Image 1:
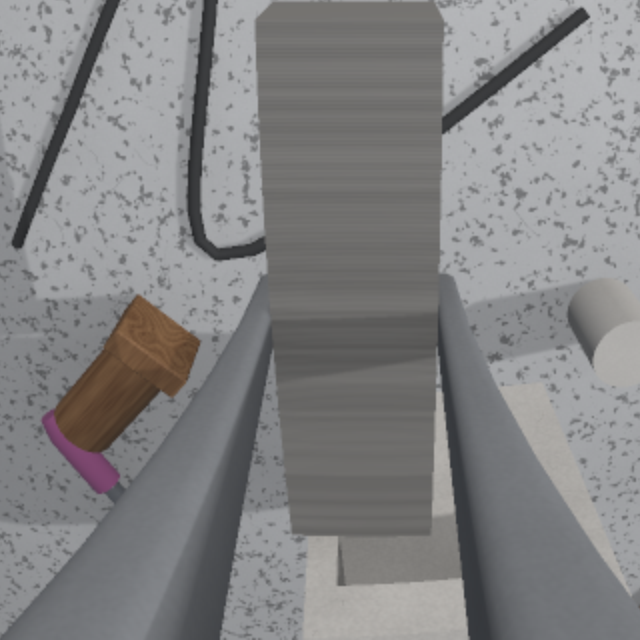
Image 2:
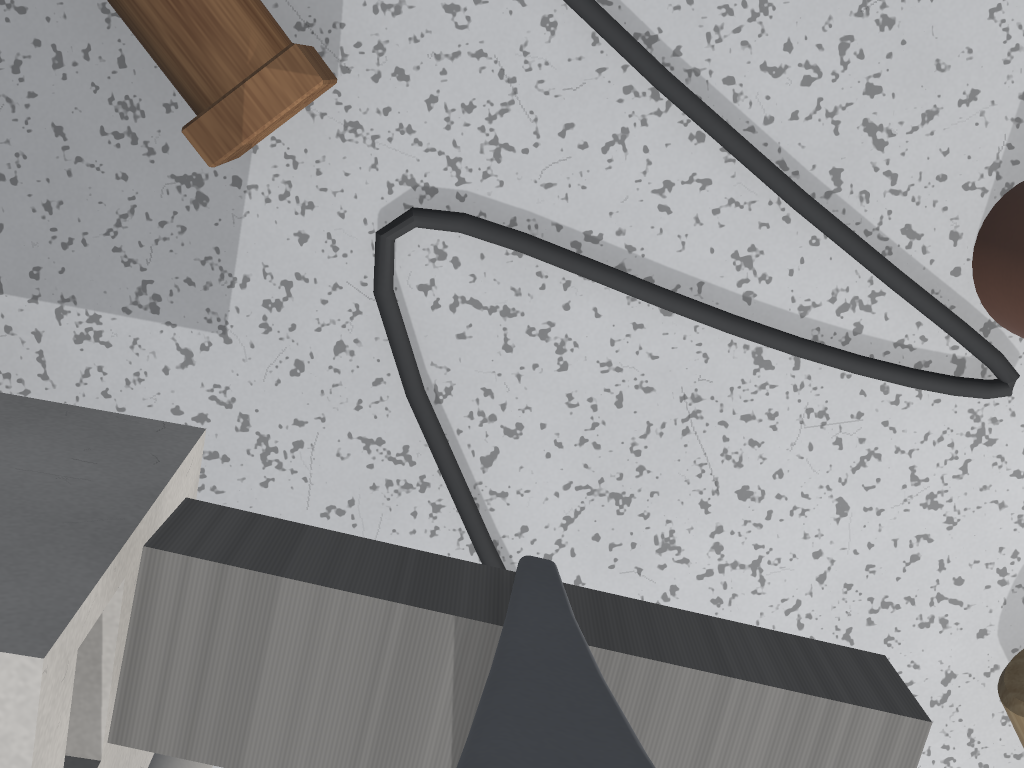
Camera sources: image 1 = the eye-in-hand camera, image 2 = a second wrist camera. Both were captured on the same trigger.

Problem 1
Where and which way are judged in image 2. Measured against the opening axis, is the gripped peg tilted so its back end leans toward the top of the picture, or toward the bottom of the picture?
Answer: Down

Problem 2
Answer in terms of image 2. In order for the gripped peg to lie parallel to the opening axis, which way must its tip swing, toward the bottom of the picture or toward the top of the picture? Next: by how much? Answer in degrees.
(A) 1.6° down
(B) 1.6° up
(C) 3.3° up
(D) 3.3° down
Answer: D

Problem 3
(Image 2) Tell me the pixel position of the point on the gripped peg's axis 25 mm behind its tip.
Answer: x=352, y=660

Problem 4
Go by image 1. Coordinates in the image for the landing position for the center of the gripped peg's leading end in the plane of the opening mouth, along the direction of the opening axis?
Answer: x=363, y=515

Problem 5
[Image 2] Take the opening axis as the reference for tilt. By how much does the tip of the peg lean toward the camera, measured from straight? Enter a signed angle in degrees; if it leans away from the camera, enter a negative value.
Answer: -1.6°

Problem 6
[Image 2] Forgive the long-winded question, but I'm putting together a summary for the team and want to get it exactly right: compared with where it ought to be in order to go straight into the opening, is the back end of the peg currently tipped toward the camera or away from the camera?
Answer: Toward

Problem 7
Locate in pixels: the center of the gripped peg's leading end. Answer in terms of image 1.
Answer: x=362, y=503

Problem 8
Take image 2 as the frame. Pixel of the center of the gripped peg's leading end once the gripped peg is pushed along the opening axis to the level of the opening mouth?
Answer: x=122, y=610

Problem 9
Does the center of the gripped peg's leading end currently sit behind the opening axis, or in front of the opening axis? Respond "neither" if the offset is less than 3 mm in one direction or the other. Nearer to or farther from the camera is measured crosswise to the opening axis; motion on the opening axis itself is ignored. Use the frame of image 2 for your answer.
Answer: Behind

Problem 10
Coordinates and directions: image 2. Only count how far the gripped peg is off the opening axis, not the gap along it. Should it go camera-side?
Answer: Yes.

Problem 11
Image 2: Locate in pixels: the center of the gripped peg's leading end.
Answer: x=148, y=614

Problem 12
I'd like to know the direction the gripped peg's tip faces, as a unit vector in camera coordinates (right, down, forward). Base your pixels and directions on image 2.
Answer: [-0.97, -0.23, -0.05]

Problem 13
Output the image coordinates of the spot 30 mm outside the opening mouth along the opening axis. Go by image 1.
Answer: x=401, y=418

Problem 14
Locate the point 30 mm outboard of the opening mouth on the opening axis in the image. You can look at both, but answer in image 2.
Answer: x=353, y=750

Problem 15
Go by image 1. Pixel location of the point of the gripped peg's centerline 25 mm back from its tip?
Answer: x=358, y=401

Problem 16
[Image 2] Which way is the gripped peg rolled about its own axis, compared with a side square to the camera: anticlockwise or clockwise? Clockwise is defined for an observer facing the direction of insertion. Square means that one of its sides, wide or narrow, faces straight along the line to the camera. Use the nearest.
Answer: Anticlockwise

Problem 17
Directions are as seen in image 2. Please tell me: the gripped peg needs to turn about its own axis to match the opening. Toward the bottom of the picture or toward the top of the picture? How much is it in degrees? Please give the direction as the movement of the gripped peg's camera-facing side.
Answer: 2.0° down

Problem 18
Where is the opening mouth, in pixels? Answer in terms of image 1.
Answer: x=407, y=547

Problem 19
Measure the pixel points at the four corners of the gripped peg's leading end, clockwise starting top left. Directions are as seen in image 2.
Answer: x=186, y=497, x=152, y=673, x=107, y=742, x=143, y=546

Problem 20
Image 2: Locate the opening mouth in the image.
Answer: x=90, y=709

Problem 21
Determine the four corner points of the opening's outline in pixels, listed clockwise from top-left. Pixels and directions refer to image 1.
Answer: x=337, y=519, x=470, y=510, x=484, y=575, x=337, y=585
